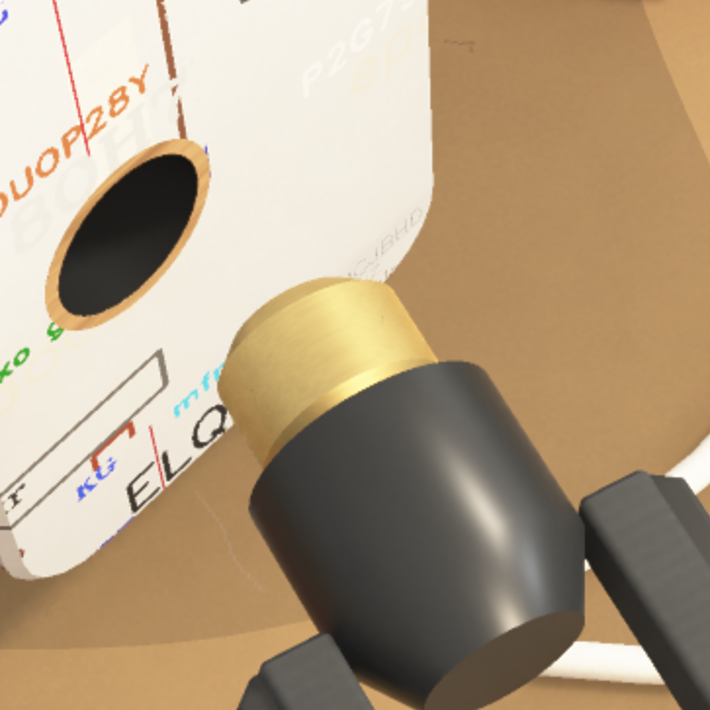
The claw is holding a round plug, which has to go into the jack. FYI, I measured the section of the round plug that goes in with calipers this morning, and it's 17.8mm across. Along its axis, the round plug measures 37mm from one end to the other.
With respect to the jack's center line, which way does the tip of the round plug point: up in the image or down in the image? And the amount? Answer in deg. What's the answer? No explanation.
Up, 18°
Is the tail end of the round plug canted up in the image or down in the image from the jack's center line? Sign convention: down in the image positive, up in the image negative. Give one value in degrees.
+18
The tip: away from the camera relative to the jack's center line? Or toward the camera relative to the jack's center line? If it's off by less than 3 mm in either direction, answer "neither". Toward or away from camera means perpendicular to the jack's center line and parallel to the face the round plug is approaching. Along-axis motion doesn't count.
Toward
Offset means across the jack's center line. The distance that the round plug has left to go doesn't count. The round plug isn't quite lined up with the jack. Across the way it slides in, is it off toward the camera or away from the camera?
toward
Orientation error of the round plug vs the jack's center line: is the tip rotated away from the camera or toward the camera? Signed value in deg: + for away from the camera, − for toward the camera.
+4
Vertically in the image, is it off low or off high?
High
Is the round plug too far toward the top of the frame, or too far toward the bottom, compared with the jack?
Too far toward the top
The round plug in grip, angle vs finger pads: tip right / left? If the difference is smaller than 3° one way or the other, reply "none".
none
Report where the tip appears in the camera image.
x=293, y=322
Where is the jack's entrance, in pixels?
x=128, y=235
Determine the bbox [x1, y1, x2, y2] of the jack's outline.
[57, 153, 197, 316]
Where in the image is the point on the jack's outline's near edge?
x=91, y=207
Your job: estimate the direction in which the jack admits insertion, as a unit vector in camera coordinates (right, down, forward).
[-0.74, -0.59, 0.31]
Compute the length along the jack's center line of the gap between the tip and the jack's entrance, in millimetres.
21.1 mm
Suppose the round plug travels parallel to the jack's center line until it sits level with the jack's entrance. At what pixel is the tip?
x=122, y=188
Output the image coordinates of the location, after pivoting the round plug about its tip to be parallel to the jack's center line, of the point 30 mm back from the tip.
x=552, y=526
